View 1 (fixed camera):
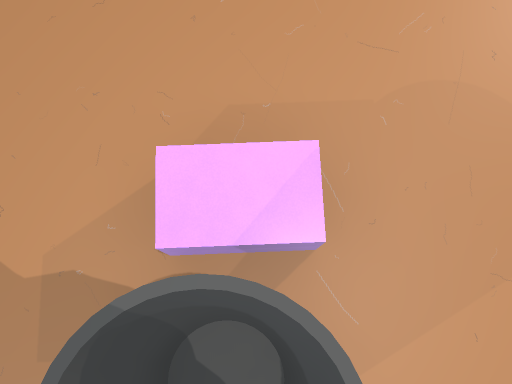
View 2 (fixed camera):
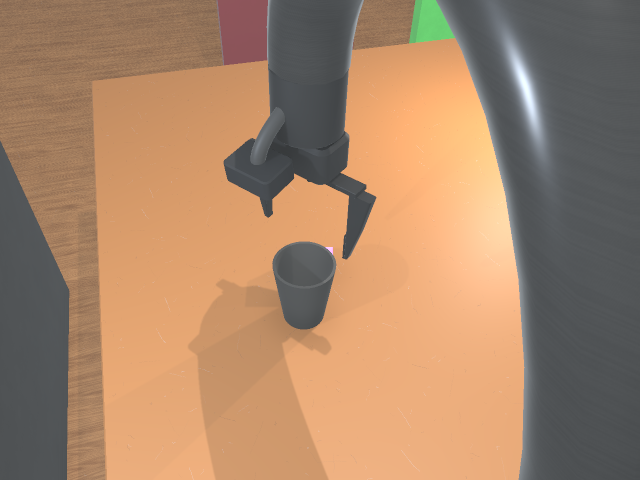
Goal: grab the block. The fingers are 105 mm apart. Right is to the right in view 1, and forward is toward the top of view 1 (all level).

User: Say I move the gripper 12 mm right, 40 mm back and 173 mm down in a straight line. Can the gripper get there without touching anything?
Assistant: No.
